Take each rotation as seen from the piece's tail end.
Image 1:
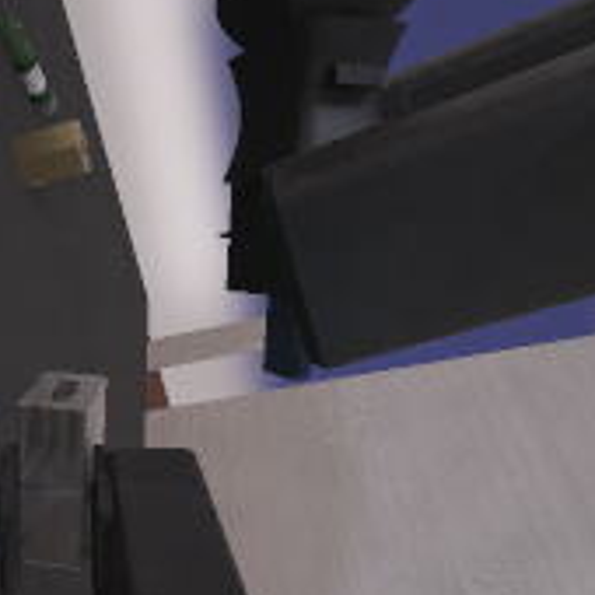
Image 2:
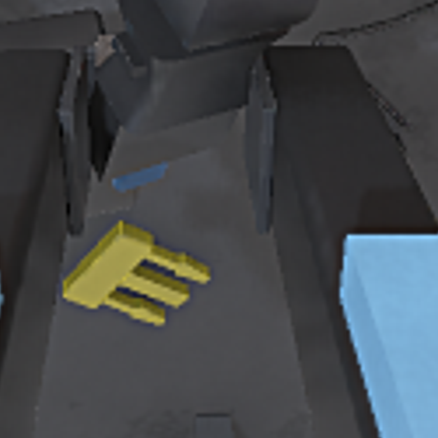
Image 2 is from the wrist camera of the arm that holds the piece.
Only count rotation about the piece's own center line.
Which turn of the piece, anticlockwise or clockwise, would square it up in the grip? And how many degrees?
Clockwise, 27 degrees
